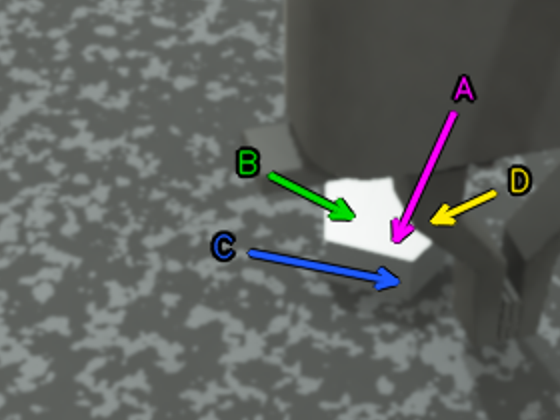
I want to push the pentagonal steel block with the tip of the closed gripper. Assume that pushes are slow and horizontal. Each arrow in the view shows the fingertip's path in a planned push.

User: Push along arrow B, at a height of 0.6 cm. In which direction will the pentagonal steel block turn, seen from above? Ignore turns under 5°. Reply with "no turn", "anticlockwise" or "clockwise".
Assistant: no turn

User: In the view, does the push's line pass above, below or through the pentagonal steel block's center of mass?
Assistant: Through it

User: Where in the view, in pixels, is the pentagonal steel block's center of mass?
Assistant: [385, 231]

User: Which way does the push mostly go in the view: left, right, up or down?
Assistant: right

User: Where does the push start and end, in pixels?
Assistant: From [271, 175] to [350, 216]
